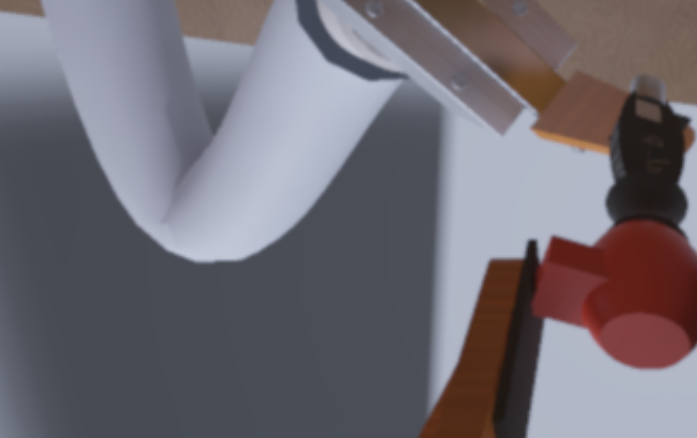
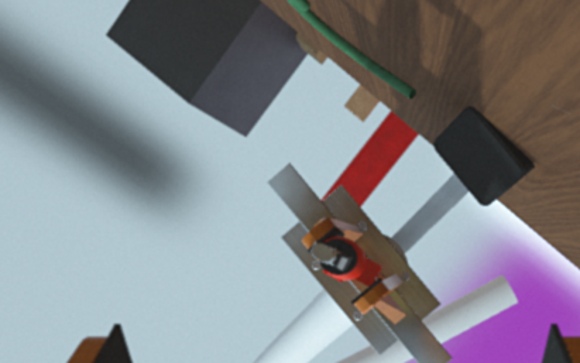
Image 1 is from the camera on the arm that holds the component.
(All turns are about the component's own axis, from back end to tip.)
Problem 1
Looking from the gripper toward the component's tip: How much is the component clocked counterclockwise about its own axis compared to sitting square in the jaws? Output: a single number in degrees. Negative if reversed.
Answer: -21.2
